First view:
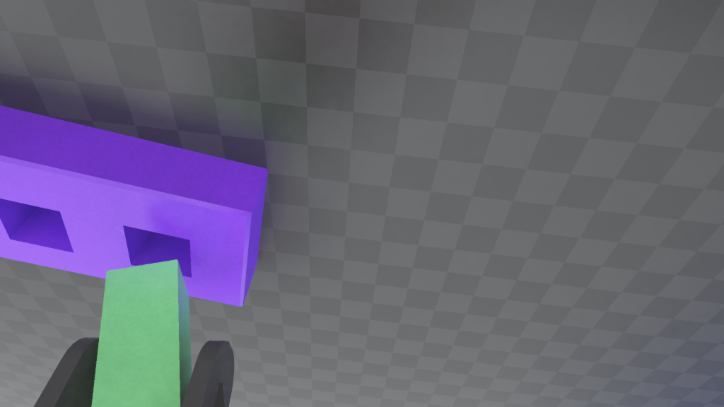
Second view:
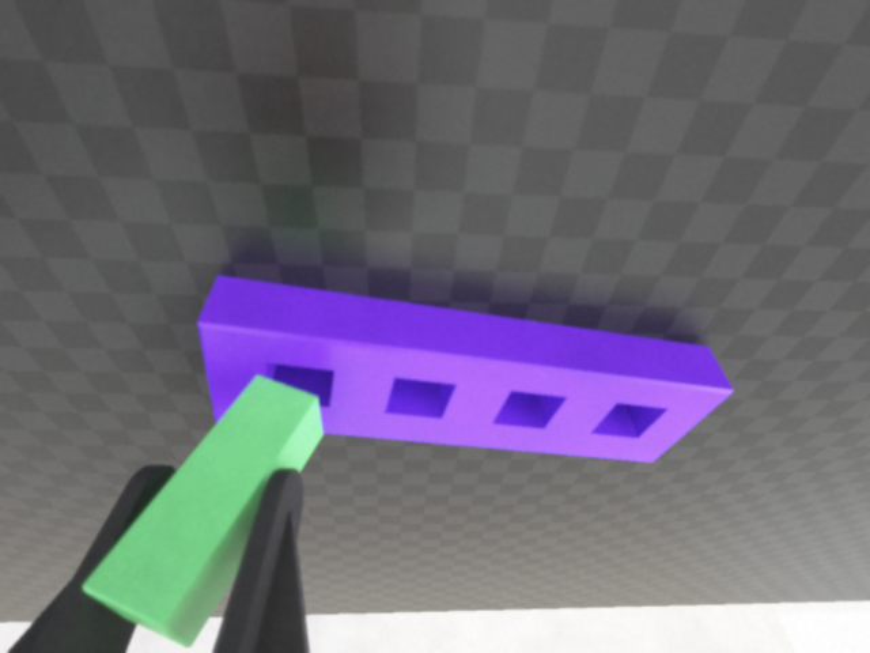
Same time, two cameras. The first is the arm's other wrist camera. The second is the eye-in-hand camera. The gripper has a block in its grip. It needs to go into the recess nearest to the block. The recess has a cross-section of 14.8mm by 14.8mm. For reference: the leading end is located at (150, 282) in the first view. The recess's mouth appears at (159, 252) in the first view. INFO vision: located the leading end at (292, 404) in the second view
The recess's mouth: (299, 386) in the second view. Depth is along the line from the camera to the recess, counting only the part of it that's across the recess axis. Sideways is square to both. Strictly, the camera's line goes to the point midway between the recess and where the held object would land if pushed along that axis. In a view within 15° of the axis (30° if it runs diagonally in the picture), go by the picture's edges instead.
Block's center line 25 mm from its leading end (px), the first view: (147, 388)
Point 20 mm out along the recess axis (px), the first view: (118, 328)
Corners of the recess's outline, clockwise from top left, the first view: (122, 225), (189, 239), (191, 277), (130, 264)
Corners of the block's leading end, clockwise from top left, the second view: (260, 375), (316, 396), (321, 431), (270, 411)
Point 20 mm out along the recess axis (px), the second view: (283, 466)
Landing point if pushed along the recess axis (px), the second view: (297, 379)
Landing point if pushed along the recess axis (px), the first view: (162, 259)
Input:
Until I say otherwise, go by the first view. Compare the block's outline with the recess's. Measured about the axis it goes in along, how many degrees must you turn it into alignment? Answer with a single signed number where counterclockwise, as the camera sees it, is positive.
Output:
-8 degrees
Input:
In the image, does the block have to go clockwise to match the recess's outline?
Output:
Yes.
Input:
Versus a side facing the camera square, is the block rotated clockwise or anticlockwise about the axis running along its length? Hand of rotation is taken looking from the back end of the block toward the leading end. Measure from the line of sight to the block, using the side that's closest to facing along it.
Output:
Anticlockwise
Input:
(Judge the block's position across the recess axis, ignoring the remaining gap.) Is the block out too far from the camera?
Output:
Yes
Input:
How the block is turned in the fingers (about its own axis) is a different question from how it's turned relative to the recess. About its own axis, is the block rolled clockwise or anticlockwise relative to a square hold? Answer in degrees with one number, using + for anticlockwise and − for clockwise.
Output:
-5
